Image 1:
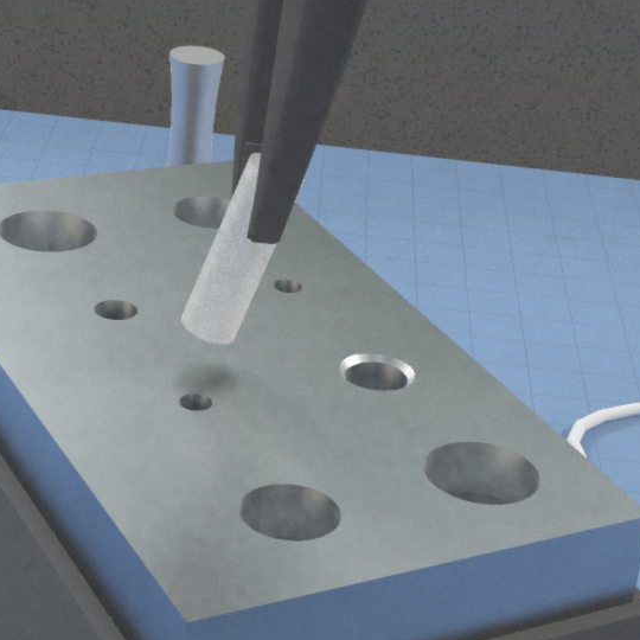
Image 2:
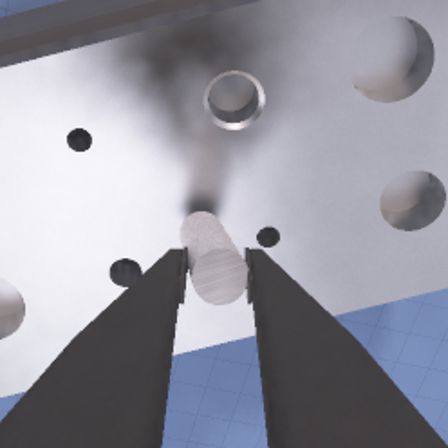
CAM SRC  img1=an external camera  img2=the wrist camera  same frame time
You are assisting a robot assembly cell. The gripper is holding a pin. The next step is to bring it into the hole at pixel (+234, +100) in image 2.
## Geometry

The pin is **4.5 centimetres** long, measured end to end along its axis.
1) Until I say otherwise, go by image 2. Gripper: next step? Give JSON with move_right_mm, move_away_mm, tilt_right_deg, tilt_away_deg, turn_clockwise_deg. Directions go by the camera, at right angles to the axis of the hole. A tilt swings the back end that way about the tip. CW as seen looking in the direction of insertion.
{"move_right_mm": 16.1, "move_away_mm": -38.4, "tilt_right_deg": -6, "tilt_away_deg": 16, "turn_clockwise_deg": 0}
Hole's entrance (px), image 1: [377, 371]
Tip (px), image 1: [207, 327]
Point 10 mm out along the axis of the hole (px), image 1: [381, 335]
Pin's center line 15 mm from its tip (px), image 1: [230, 275]
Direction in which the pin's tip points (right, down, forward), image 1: [-0.40, 0.81, 0.42]
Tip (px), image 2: [201, 233]
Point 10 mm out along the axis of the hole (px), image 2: [237, 110]
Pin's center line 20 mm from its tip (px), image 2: [208, 250]
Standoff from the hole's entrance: 7.6 mm
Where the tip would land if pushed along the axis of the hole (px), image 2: [200, 221]
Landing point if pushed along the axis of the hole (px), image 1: [205, 355]
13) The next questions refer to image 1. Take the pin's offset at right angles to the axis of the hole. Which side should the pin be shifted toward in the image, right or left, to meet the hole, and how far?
Right, 41.6 mm
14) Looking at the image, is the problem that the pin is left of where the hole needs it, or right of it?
It's left of it.
